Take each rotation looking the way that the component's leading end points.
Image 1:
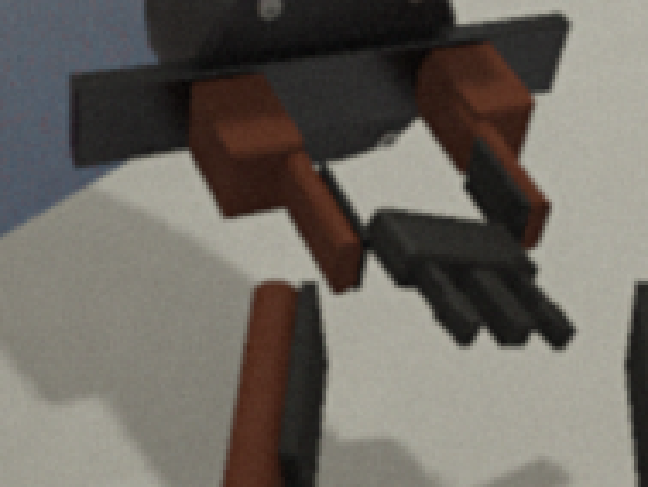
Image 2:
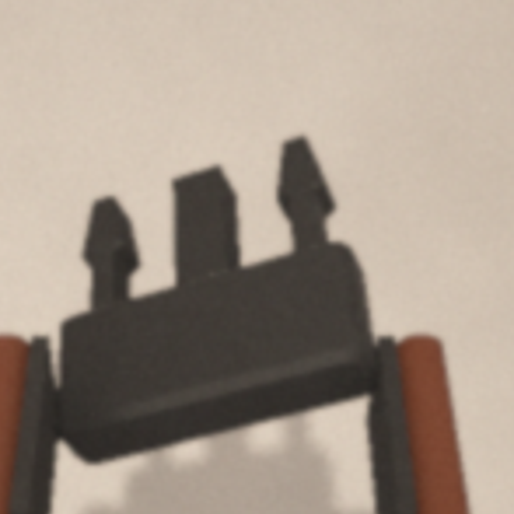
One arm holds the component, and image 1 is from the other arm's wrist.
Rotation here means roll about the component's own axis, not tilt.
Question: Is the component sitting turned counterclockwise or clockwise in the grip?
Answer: counterclockwise

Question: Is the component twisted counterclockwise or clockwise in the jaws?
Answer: counterclockwise
